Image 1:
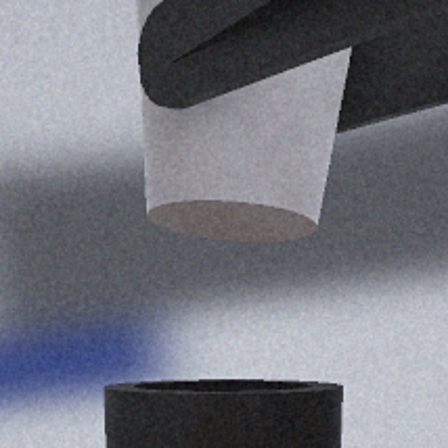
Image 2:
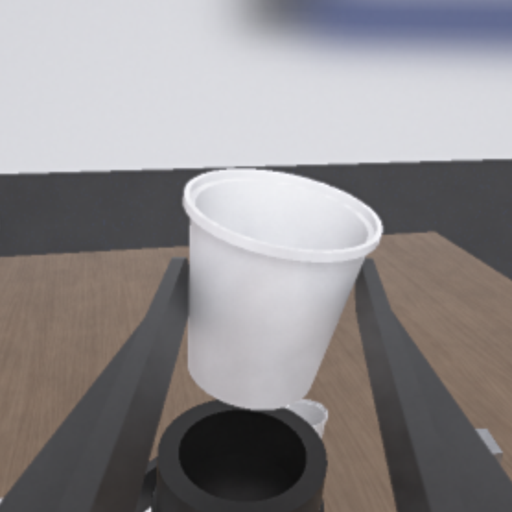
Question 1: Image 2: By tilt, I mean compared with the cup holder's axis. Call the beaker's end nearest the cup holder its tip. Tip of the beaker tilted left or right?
Left
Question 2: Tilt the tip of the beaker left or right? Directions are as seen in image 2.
Right
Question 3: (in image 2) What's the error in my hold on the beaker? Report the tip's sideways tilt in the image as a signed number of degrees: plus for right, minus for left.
-6°
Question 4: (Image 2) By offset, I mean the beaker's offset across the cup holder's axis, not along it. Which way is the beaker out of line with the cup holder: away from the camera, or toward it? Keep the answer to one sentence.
It is out of line toward the camera.
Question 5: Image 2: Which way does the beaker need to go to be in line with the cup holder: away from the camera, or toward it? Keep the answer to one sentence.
It needs to go away from the camera.
